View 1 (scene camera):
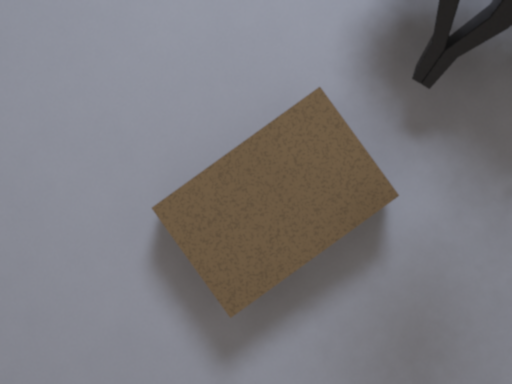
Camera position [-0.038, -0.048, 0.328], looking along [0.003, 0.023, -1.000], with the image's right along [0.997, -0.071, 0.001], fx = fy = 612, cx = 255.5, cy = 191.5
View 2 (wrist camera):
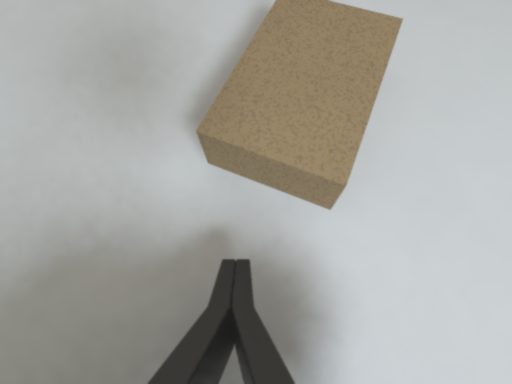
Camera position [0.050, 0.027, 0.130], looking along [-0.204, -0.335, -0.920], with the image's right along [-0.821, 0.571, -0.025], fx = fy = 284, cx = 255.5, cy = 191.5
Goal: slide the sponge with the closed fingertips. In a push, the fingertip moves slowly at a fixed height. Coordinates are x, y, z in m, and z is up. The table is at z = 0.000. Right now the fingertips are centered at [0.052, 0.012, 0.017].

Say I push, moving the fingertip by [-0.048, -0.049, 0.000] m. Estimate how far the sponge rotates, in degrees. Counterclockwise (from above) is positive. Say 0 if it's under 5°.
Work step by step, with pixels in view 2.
The push goes from [237, 280] to [264, 131].
In view 2, it goes mostly up.
The center of mass is at [304, 91]. Projected to the push's height, it's at [305, 87].
The push's line passes left of the center of mass.
Pushing up, left of the center of mass, turns it clockwise.
Answer: -7
